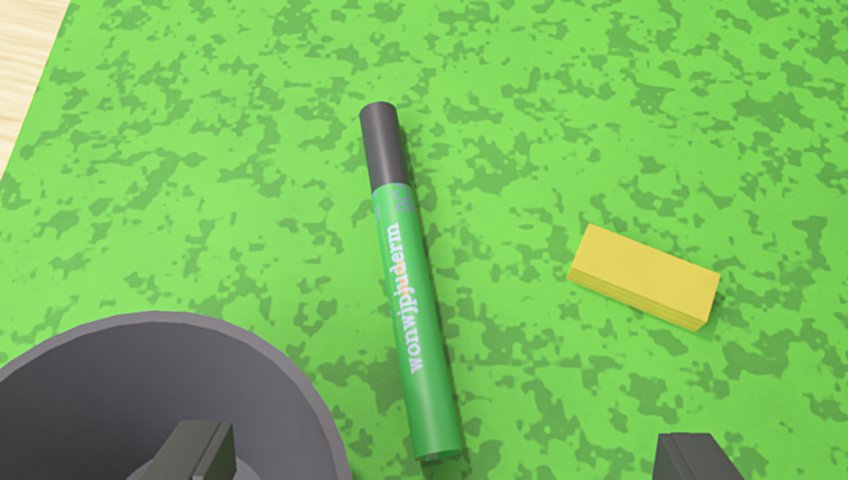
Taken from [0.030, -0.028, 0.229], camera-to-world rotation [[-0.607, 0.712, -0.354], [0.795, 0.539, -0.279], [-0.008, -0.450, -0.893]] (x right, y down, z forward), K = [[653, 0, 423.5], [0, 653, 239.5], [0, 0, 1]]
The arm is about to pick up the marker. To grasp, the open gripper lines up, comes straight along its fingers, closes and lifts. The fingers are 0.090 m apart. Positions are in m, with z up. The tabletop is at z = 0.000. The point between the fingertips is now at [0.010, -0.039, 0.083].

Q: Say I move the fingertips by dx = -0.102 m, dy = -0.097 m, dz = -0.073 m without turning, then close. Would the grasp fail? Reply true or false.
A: false

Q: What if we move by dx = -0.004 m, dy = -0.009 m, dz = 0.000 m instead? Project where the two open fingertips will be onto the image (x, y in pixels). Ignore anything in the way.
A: [218, 407] and [625, 416]
